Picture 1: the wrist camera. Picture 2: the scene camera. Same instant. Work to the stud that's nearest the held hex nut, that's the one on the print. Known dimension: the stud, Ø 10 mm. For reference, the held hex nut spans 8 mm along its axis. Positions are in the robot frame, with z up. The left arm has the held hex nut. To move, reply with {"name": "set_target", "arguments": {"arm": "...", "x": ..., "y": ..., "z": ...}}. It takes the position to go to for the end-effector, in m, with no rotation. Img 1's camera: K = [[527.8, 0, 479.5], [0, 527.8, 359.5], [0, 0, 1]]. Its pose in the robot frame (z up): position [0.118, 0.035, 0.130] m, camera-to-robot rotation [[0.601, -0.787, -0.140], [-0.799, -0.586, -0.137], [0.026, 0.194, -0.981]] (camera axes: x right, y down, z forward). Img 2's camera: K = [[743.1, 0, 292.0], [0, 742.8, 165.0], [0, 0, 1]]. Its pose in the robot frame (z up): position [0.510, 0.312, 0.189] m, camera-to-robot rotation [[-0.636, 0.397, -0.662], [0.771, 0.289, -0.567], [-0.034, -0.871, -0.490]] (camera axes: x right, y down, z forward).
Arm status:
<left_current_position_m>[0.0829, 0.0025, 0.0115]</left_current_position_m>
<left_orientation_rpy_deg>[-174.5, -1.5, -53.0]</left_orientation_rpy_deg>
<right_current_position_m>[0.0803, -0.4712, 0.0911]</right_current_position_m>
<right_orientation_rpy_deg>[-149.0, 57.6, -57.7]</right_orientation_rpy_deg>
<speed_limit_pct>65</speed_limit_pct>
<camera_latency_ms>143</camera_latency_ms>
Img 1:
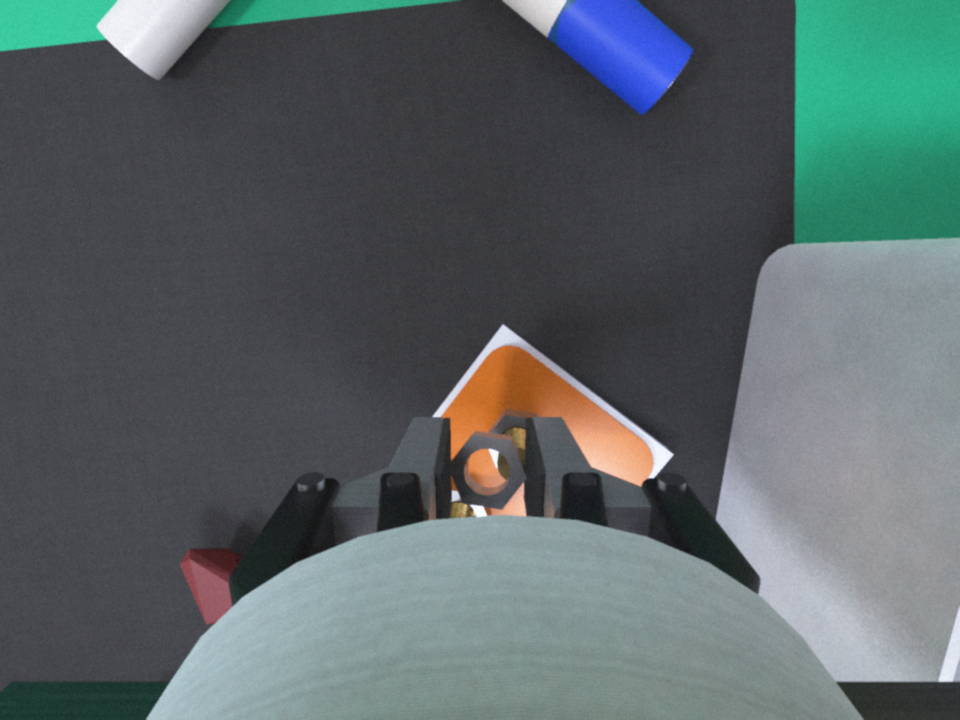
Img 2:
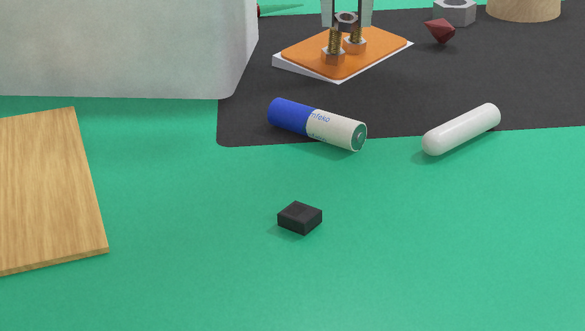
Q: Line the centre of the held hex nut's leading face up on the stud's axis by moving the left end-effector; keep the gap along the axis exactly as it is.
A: {"name": "set_target", "arguments": {"arm": "left", "x": 0.0868, "y": -0.0026, "z": 0.0122}}
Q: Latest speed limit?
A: 65%
